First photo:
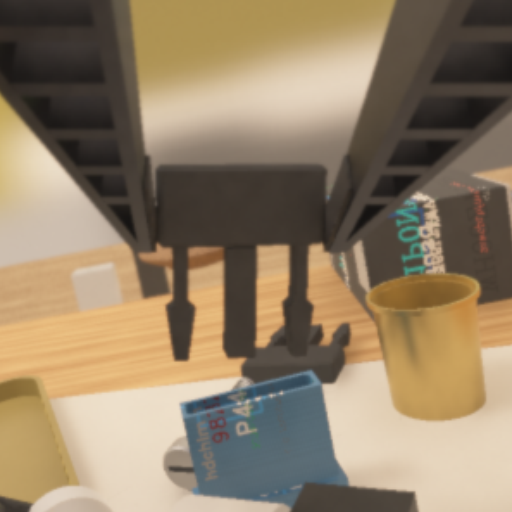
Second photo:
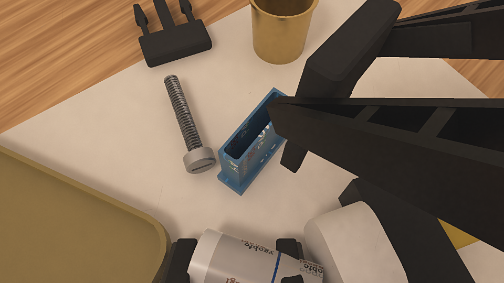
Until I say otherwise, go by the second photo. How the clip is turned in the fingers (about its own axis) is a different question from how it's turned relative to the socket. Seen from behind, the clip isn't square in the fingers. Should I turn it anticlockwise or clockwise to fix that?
clockwise

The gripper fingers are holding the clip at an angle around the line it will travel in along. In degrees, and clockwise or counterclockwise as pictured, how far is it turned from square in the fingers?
6 degrees, counterclockwise

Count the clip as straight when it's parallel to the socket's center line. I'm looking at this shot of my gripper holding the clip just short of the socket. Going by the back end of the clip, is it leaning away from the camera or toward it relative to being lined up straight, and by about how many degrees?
Away from the camera, 11°

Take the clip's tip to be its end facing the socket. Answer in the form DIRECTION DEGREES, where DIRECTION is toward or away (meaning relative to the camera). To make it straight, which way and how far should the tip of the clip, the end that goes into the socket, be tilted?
away 11

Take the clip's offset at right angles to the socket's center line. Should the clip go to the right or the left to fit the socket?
It should go to the left.

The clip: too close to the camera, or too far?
Too close

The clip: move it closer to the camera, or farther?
Farther

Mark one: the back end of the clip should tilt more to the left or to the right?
left
